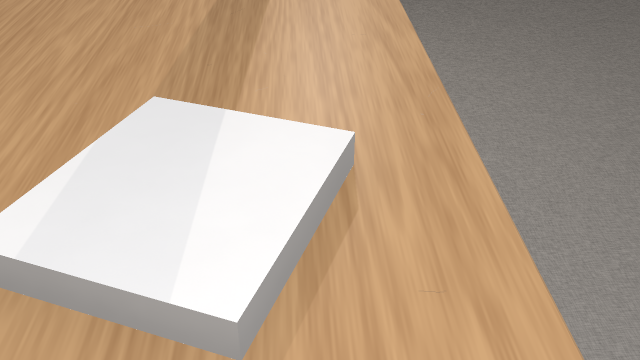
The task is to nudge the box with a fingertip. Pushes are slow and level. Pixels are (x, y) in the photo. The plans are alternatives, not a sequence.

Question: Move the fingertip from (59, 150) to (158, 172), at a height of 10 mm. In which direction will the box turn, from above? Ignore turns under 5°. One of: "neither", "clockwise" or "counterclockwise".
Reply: clockwise

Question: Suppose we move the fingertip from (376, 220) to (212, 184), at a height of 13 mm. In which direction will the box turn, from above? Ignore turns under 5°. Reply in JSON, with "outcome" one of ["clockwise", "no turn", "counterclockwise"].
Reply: {"outcome": "counterclockwise"}

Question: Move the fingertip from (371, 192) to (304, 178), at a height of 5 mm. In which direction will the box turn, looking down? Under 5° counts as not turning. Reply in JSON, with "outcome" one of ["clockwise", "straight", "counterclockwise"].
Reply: {"outcome": "counterclockwise"}

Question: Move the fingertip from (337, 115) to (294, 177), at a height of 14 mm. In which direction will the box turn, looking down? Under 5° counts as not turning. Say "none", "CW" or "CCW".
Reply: CW

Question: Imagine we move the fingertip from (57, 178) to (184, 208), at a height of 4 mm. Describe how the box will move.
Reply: It slides along with almost no turn.

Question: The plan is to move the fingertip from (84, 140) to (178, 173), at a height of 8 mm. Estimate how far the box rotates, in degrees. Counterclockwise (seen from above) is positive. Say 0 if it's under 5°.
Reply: -13

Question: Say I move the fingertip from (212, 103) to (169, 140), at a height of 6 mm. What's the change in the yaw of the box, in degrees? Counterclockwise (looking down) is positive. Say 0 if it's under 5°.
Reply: 11

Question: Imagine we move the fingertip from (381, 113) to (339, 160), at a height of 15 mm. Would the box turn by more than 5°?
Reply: Yes

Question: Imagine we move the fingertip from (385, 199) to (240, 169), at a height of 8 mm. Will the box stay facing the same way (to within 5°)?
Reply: No
